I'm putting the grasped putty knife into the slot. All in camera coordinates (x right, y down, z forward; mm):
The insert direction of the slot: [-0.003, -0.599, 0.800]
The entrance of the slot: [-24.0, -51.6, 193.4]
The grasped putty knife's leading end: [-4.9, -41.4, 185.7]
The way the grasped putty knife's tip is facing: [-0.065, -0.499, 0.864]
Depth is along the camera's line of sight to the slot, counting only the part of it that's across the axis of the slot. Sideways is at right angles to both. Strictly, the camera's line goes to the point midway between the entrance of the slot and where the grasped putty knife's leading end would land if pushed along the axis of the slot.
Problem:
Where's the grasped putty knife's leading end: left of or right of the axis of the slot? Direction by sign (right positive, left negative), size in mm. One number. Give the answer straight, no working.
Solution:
19.4
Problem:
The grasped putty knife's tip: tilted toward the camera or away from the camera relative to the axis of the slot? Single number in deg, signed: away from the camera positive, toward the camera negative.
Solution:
7
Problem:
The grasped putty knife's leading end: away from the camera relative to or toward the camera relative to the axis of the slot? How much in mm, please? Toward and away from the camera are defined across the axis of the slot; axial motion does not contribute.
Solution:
away, 0.1 mm
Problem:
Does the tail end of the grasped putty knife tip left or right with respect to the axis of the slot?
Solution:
right
